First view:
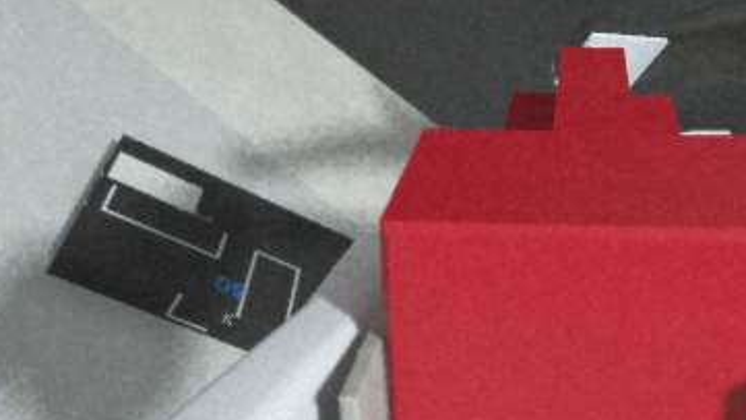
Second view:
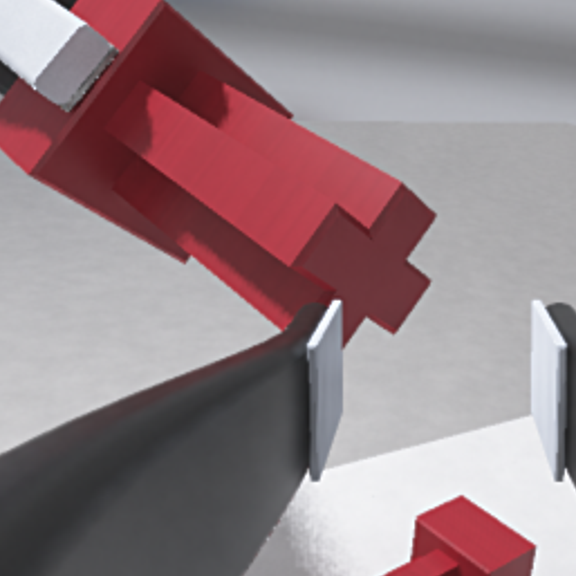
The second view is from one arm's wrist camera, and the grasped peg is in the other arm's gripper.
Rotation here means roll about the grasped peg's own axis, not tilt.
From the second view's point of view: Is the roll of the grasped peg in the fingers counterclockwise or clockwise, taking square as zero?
Counterclockwise
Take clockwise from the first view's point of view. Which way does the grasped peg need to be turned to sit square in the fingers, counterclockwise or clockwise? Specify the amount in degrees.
2 degrees counterclockwise
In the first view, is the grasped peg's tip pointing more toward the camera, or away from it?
Away
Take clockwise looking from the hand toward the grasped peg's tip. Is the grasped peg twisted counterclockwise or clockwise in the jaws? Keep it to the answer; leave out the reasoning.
Clockwise
